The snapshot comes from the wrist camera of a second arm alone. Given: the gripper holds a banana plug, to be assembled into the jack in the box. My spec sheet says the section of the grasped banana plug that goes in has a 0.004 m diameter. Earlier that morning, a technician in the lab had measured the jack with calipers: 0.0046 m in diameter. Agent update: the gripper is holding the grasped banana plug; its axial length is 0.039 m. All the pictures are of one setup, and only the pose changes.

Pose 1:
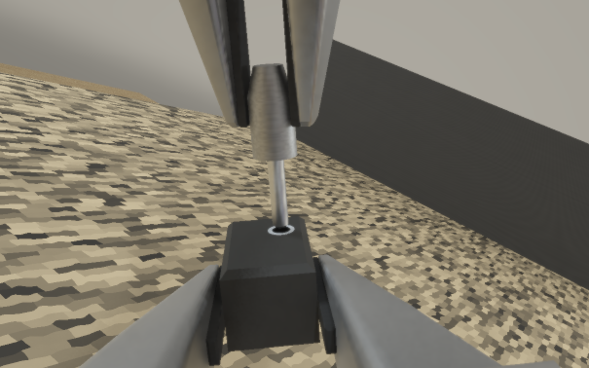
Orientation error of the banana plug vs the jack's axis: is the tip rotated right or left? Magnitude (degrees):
0°
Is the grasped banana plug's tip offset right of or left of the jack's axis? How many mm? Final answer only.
0.0 mm
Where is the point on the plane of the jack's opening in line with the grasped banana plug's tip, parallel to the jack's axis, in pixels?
(281, 229)
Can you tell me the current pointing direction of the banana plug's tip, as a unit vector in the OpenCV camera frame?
[0.06, 0.94, 0.32]

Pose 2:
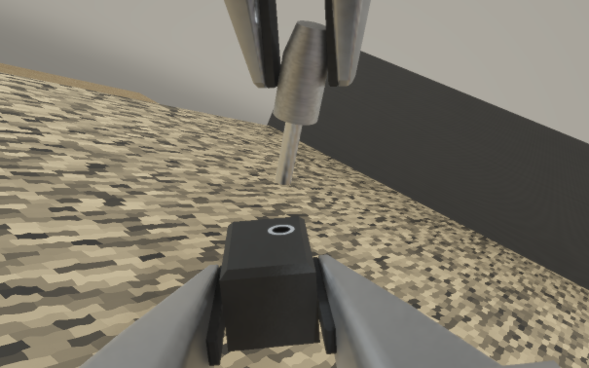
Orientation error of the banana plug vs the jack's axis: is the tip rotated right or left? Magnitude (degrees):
Left, 13°
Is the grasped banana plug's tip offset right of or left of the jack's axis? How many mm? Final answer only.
Right, 1.3 mm
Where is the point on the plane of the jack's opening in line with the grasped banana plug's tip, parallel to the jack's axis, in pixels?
(285, 224)
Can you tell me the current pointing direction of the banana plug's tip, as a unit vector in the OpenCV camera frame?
[-0.19, 0.86, 0.48]

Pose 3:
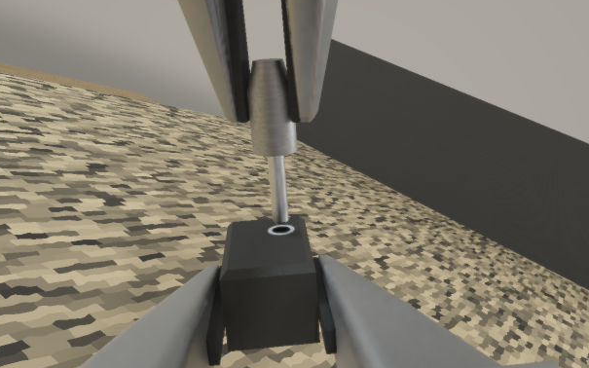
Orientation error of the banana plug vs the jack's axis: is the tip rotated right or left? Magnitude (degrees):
0°
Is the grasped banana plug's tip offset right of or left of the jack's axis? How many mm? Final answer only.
Right, 0.1 mm
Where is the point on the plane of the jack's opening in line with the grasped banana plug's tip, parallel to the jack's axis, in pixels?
(281, 230)
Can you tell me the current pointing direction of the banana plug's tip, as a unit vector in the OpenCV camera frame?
[0.06, 0.94, 0.32]

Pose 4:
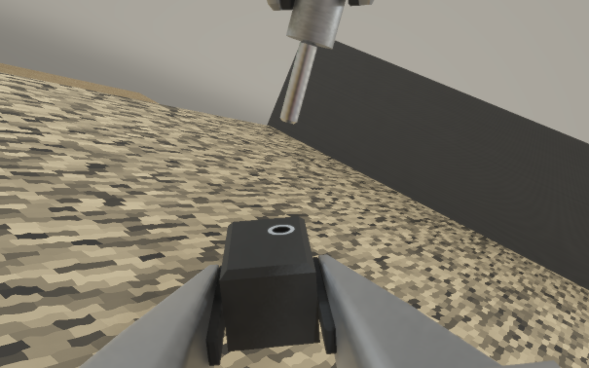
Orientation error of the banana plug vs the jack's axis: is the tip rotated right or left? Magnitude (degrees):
Left, 19°
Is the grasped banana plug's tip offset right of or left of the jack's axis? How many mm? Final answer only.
Right, 3.5 mm
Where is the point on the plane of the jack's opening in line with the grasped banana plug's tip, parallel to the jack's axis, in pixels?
(296, 235)
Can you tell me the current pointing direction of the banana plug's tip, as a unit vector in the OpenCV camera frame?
[-0.27, 0.94, 0.21]

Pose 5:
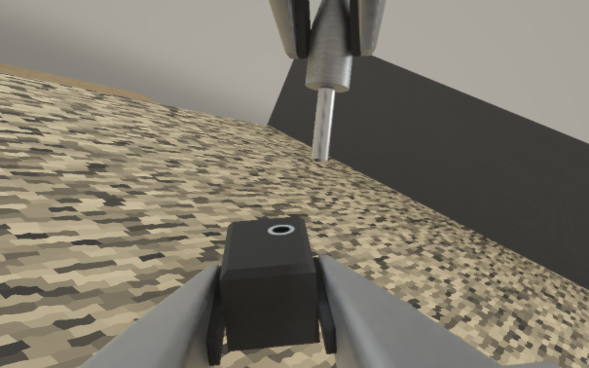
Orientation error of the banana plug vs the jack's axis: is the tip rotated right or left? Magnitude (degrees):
Left, 10°
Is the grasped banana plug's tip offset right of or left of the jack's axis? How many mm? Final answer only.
Right, 10.3 mm
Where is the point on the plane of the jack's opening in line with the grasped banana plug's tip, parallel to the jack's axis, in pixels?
(322, 227)
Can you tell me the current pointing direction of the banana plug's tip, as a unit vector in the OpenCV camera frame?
[-0.11, 0.99, -0.01]

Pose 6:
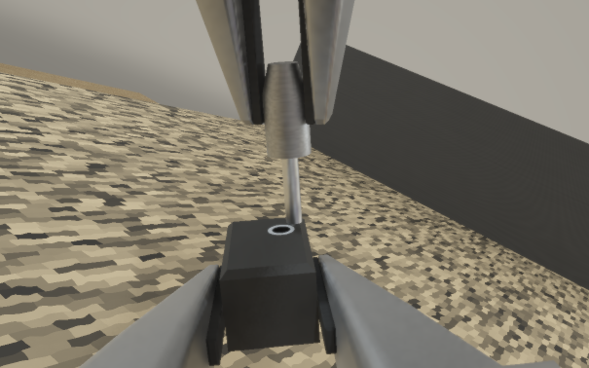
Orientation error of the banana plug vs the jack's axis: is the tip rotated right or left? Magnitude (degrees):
0°
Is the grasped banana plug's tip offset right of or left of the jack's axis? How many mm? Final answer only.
Right, 3.4 mm
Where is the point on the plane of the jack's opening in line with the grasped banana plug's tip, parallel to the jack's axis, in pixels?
(294, 228)
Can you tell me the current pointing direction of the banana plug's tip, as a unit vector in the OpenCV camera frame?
[0.06, 0.94, 0.32]

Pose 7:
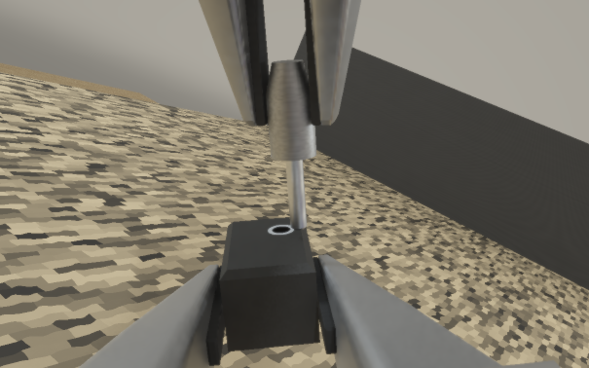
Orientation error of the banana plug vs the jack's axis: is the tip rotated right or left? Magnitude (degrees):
0°
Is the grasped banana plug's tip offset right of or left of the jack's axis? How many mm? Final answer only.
Right, 4.4 mm
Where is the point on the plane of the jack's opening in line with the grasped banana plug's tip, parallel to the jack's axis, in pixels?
(299, 235)
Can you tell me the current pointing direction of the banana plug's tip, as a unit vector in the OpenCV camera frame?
[0.06, 0.94, 0.32]

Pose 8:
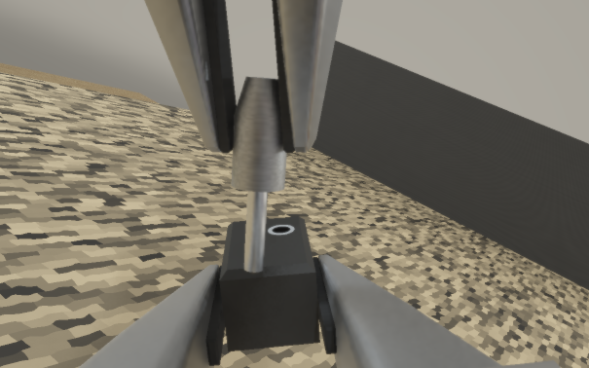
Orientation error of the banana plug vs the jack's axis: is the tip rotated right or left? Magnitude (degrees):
Left, 8°
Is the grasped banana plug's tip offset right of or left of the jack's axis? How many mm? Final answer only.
Left, 7.0 mm
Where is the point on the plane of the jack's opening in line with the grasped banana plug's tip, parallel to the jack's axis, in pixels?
(253, 276)
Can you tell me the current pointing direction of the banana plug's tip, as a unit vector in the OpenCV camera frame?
[-0.07, 0.97, 0.23]
